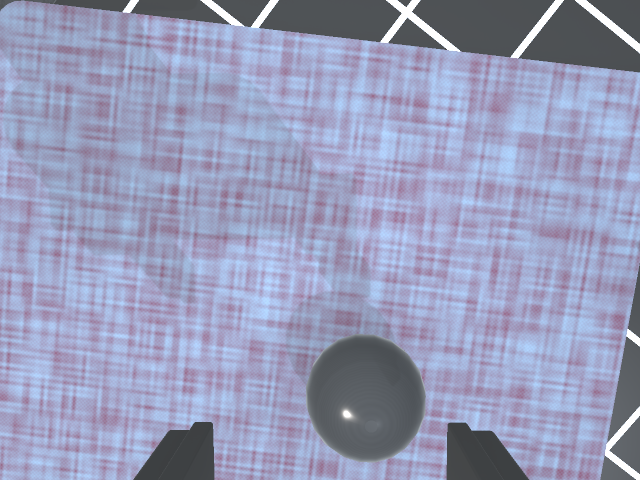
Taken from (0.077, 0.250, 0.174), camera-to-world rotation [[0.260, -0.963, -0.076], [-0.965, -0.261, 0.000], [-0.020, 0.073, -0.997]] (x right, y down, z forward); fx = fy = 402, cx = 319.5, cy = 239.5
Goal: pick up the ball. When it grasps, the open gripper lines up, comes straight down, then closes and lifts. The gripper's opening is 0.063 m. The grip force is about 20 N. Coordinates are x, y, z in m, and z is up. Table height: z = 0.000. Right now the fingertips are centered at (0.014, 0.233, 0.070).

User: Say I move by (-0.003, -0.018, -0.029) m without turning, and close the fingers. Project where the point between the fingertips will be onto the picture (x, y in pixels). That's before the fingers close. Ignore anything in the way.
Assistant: (376, 421)

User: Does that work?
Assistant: No

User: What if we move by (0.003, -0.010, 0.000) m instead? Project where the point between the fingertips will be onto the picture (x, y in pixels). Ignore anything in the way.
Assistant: (367, 449)
